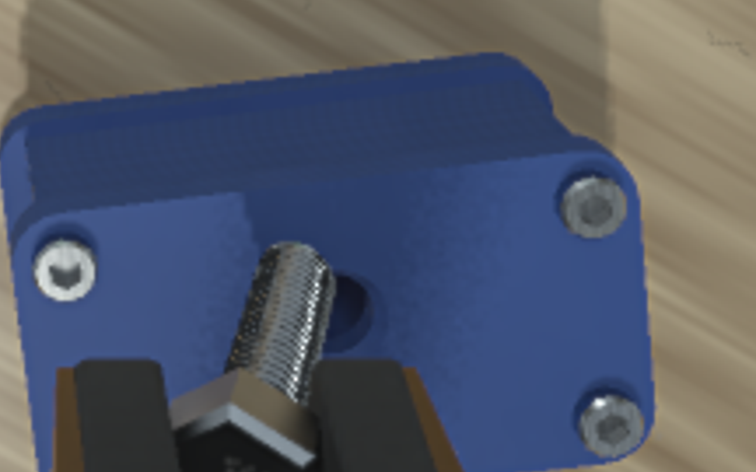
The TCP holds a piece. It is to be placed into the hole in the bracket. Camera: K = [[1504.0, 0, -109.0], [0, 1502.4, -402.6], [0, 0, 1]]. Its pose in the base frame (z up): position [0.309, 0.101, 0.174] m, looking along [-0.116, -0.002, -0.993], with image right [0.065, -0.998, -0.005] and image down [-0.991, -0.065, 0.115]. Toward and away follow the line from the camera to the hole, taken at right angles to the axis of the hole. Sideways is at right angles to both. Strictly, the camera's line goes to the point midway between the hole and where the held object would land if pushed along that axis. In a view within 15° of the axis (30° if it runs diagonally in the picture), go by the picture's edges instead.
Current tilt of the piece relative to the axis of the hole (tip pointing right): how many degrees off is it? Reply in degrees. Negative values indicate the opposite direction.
19

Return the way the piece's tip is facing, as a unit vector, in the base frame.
[-0.01, -0.38, -0.93]

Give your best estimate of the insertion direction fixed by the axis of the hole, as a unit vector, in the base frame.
[0.00, 0.00, -1.00]

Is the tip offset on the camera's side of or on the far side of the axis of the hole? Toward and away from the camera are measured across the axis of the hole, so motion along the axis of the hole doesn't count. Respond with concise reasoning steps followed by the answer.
Tip at [295, 276], hole at [334, 320]
Gap along the axis ≈ 3.8 mm
Pushed straight in, it lands at [286, 256]
Its miss has a component of 78.0 px towards the camera
Scale that way ≈ 8.92 px/mm
Offset = 78.0 / 8.92 = 8.7 mm
Final answer: Camera's side

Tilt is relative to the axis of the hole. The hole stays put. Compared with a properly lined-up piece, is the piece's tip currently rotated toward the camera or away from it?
The tip is rotated 12° away from the camera.

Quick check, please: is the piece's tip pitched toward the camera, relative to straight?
No

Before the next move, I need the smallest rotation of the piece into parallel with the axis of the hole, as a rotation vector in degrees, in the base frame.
[22, -1, 0]
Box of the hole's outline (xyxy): [290, 280, 377, 360]
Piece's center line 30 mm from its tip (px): [249, 450]
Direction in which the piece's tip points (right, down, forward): [0.38, -0.07, 0.92]
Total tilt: 22°
